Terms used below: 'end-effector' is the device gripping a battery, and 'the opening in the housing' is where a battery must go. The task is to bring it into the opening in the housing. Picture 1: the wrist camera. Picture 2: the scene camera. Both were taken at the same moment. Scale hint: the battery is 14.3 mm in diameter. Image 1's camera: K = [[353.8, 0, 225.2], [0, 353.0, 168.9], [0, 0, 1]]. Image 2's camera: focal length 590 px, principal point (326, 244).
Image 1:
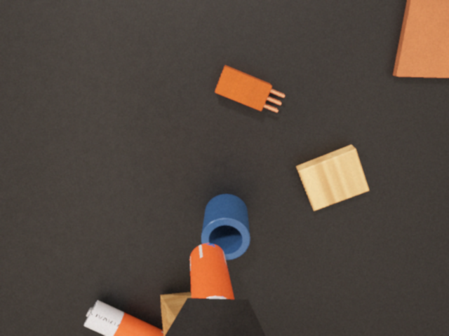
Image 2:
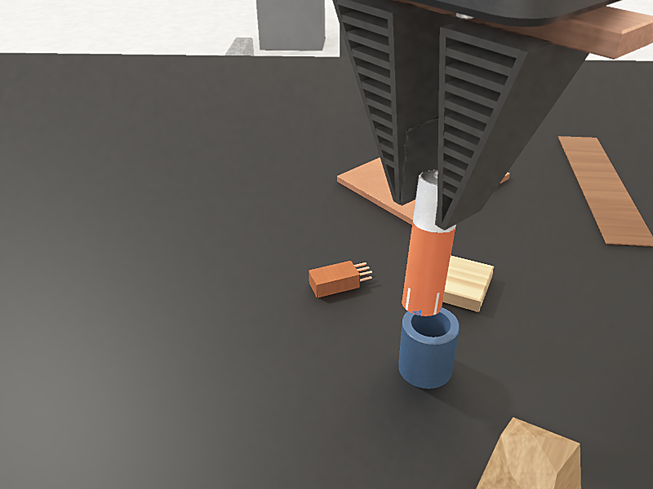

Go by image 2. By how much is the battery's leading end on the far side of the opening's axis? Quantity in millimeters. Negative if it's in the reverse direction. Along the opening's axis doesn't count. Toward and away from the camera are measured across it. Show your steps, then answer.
Image 2: tip at (421, 305), opening at (430, 323)
Image 1: tip at (207, 258), opening at (225, 239)
Let g be the gap along the axis, d the offset away from image 2's camera, and s the offset to the right in image 2
s ≈ -4.2 mm
In image 2 it looks 5.9 mm out along the axis: 0.73 g + 0.69 d + 0.01 s = 5.9
In image 1 it looks 7.6 mm out along the axis: 0.53 g - 0.52 d + 0.67 s = 7.6
Solving: g = 13.8 mm, d = -6.0 mm
Final answer: -6.0

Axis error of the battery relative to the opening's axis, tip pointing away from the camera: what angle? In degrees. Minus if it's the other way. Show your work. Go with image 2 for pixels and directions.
If it were straight, the battery would be seen about 48° from end-on
It's seen about 56° from end-on
Its tail end leans 56 - 48 = 8° further from the camera, so its tip points nearer to the camera
Final answer: -8

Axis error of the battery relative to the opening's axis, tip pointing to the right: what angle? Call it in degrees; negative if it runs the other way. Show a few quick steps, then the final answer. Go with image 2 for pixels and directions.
Tip at (421, 305)
30 mm back along its center line: (432, 232)
If it were straight, that would be at (429, 238)
The difference has a component of 3.0 px to the right
At about 3.02 px/mm, that's 3.0 / 3.02 = 1.0 mm
Its tail end leans asin(1.0 / 30) = 2° that way, so its tip points to the left
Final answer: -2
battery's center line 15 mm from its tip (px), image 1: (210, 280)
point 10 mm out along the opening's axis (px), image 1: (225, 252)
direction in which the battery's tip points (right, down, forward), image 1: [-0.12, -0.30, 0.95]
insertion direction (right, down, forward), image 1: [0.01, -0.36, 0.93]
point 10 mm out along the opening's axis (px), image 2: (433, 303)
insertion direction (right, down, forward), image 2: [0.01, 0.81, 0.59]
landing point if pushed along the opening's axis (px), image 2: (418, 332)
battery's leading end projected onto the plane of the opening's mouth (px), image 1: (209, 240)
